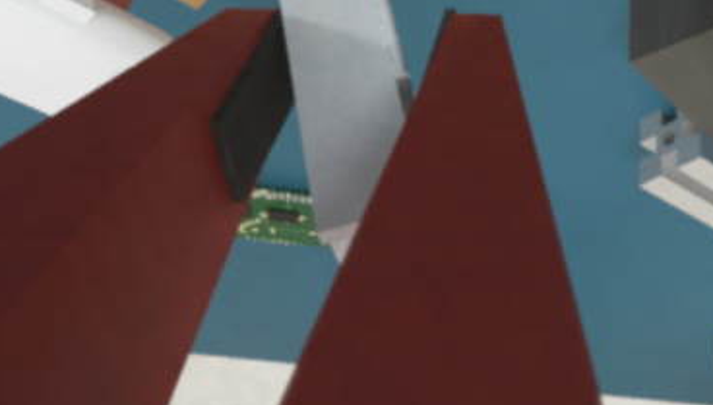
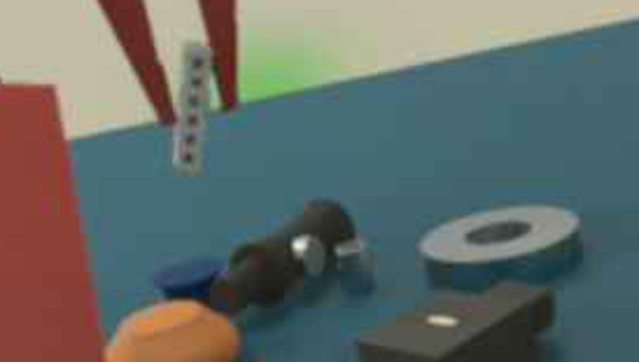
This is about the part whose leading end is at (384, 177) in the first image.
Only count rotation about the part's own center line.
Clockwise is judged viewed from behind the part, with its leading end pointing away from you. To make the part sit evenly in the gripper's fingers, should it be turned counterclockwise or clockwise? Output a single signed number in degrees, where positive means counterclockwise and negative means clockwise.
-20

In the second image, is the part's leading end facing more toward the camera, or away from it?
Toward

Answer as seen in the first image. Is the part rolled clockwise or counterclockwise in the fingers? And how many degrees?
Counterclockwise, 20°
